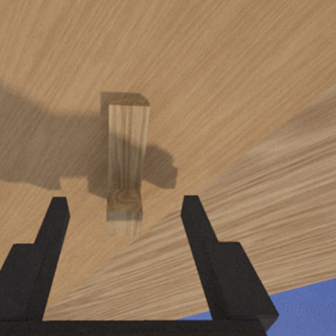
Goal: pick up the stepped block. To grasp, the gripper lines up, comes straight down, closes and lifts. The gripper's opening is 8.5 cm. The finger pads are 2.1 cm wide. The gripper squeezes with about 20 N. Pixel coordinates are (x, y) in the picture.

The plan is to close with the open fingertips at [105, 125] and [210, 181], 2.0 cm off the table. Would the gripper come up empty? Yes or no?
Yes
